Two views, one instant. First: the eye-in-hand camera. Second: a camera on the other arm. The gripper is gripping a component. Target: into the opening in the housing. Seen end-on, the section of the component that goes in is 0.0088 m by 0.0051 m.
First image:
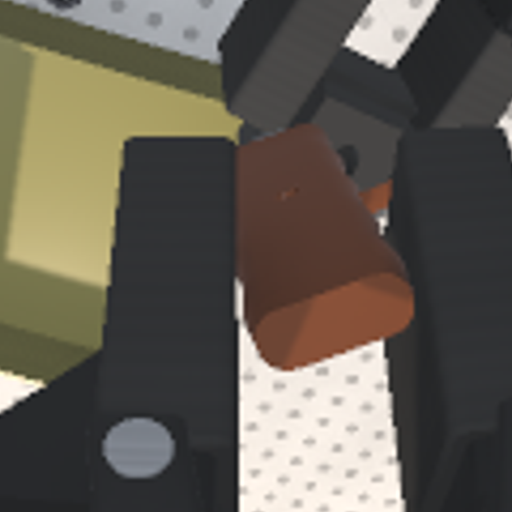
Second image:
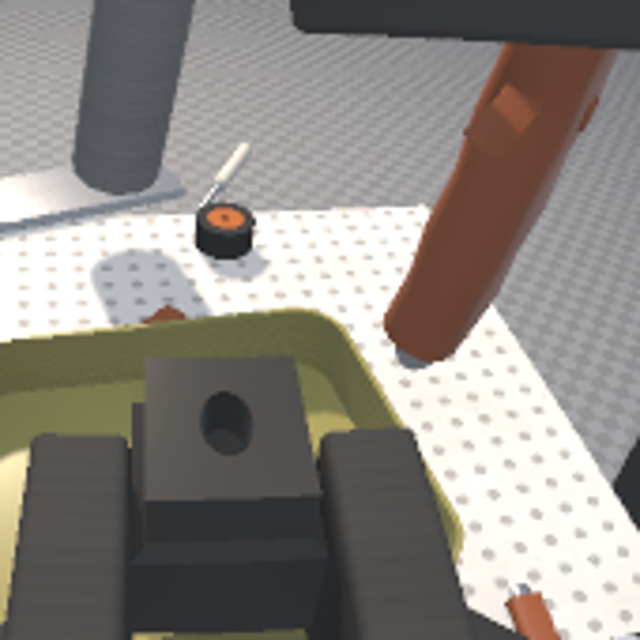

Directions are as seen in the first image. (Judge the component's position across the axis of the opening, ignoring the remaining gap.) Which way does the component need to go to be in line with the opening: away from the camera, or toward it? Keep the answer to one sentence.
It needs to go away from the camera.
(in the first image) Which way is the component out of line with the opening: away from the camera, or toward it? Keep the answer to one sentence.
It is out of line toward the camera.
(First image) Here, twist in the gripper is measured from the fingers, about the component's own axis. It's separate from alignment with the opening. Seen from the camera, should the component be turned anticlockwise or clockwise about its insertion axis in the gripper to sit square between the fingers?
Clockwise
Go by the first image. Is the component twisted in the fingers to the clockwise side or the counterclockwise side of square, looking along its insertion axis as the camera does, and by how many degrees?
the counterclockwise side, 19 degrees
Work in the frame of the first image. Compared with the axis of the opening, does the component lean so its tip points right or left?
Left
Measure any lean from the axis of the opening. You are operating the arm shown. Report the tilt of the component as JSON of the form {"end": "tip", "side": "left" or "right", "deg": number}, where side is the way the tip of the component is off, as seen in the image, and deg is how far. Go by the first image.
{"end": "tip", "side": "left", "deg": 3}
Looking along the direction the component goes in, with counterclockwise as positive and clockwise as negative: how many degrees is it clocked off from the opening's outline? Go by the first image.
-42°
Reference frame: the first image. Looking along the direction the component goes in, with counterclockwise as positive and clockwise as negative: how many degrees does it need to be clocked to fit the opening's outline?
42°
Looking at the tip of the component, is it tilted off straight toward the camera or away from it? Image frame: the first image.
Away
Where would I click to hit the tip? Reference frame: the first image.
(270, 147)
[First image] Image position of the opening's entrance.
(338, 168)
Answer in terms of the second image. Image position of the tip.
(422, 343)
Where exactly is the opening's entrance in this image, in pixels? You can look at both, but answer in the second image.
(226, 422)
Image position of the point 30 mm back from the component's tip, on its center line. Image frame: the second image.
(557, 64)
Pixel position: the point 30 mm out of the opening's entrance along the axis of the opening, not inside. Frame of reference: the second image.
(243, 160)
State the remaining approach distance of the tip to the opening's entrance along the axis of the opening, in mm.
14.1 mm
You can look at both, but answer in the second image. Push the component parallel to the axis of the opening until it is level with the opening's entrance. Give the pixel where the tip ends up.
(396, 450)
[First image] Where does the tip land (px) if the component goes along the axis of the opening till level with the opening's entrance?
(261, 100)
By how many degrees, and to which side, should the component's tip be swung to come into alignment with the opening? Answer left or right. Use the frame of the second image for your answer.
9 degrees, right
